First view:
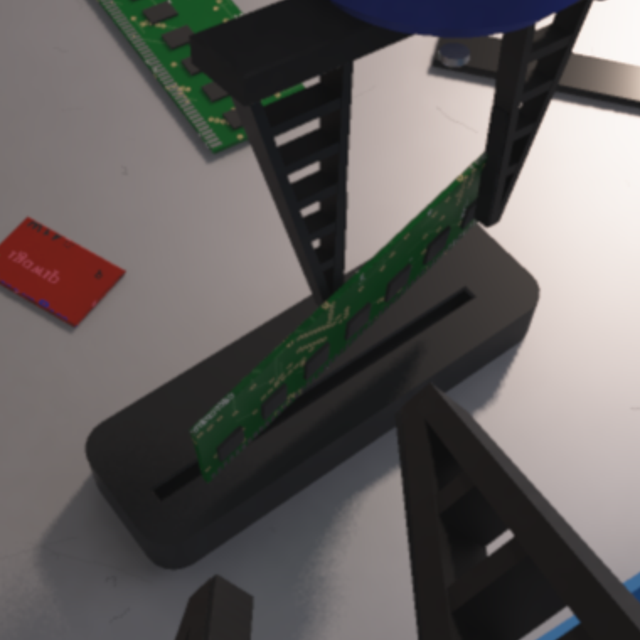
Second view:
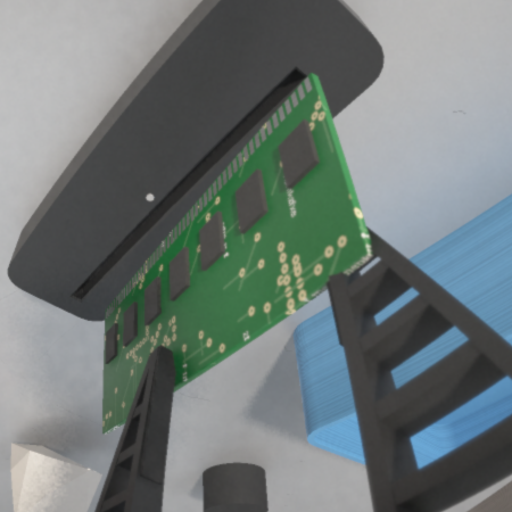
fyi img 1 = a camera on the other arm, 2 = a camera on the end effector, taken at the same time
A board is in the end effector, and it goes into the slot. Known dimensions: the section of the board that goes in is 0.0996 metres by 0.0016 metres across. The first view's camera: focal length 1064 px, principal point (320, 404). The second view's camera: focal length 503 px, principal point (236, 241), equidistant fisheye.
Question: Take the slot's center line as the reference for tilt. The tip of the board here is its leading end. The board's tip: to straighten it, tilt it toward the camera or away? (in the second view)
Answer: Away, by 10.5°.
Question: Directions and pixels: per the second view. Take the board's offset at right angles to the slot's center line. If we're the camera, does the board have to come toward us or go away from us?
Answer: away from us
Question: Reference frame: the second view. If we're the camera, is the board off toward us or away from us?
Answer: toward us
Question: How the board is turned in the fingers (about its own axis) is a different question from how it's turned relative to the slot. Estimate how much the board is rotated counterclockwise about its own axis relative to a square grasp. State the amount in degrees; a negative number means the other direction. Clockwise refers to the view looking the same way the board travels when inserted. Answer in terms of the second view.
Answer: 11.0
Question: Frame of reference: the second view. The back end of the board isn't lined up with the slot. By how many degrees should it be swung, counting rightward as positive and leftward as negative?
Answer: -4.3°
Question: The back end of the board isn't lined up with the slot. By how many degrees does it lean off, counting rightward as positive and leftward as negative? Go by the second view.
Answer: +4.3°
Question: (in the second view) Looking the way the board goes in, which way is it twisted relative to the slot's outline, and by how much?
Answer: Counterclockwise, 9.1°
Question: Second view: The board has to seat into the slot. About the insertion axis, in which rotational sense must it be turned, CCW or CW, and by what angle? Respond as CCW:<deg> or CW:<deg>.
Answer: CW:9.1
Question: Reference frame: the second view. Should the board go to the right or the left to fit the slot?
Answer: It should go to the left.
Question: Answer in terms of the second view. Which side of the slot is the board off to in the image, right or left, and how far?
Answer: Right, 4.5 mm
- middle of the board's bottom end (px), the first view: (349, 342)
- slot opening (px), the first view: (322, 387)
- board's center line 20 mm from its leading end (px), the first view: (354, 309)
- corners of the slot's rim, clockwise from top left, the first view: (155, 487), (462, 290), (470, 298), (163, 497)
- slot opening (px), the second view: (165, 206)
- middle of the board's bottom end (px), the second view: (182, 222)
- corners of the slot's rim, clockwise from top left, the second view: (293, 72), (303, 81), (82, 299), (73, 295)
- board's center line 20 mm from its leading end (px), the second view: (184, 295)
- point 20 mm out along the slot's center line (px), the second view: (160, 260)
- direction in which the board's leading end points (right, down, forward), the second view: [-0.09, -0.81, 0.57]
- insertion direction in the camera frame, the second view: [-0.04, -0.69, 0.72]
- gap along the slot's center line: 0.0137 m
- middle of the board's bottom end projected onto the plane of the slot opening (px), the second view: (184, 187)
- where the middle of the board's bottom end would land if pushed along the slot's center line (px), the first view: (346, 371)
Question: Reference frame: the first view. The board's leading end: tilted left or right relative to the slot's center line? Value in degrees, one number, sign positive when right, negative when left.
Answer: -1.3
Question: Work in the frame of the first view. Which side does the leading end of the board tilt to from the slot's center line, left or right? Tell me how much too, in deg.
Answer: 1.3° left
